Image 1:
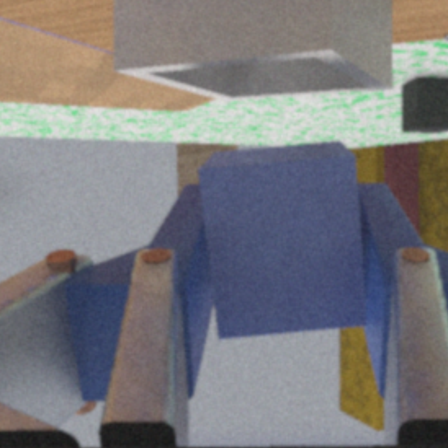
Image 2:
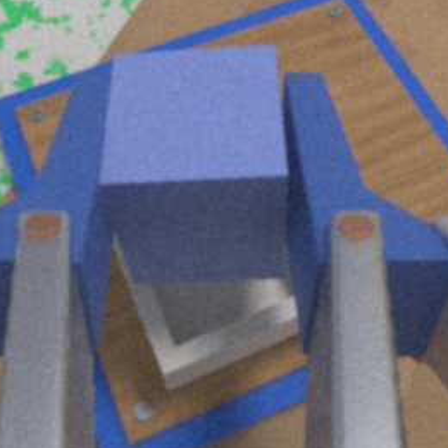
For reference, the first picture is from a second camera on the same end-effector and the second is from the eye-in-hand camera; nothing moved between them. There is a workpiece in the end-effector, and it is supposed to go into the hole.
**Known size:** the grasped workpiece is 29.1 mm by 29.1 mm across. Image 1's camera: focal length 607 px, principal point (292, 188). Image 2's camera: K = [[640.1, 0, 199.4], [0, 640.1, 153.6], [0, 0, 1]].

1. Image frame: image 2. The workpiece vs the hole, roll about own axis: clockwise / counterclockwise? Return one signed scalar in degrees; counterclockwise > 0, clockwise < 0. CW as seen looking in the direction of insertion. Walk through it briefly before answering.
Across its leading end, its midline runs from (139, 220) to (279, 215)
Matched to the hole, that would run from (143, 244) to (272, 192)
So it's rolled about 23° clockwise
Final answer: -23
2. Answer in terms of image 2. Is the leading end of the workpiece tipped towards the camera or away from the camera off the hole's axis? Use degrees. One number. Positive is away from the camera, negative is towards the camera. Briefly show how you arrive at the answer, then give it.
If it were straight, the workpiece would be seen about 23° from end-on
It's seen about 33° from end-on
Its tail end leans 33 - 23 = 10° away from the camera, so its leading end points towards the camera
Final answer: -10
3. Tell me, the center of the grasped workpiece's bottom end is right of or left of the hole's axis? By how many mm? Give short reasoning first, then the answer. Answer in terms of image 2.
Leading end at (208, 218), hole at (217, 244)
Gap along the axis ≈ 15.0 mm
Pushed straight in, it lands at (208, 243)
Its miss has a component of 9.4 px left
Scale that way ≈ 4.39 px/mm
Offset = 9.4 / 4.39 = 2.1 mm
Final answer: 2.1 mm left
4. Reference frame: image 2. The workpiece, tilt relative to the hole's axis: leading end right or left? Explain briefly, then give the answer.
Leading end at (208, 218)
30 mm back along its center line: (195, 123)
If it were straight, that would be at (210, 147)
The difference has a component of 17.1 px left
At about 5.93 px/mm, that's 17.1 / 5.93 = 2.9 mm
Its tail end leans asin(2.9 / 30) = 6° that way, so its leading end points right
Final answer: right
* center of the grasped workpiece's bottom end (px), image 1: (276, 153)
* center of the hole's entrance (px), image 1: (266, 81)
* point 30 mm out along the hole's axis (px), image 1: (267, 225)
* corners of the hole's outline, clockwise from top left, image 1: (145, 73), (316, 57), (370, 88), (231, 97)
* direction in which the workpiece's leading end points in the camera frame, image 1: [-0.09, -0.98, -0.17]
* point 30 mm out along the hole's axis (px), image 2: (221, 188)
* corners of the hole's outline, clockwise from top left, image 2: (119, 207), (253, 156), (321, 284), (175, 347)
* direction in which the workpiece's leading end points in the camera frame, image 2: [0.09, 0.62, 0.78]
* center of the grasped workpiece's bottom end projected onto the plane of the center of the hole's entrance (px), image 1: (276, 81)
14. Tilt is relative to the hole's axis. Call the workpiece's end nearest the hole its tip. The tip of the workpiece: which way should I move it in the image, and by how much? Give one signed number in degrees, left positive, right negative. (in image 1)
-5°
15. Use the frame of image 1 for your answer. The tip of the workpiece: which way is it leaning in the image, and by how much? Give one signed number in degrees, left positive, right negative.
5°
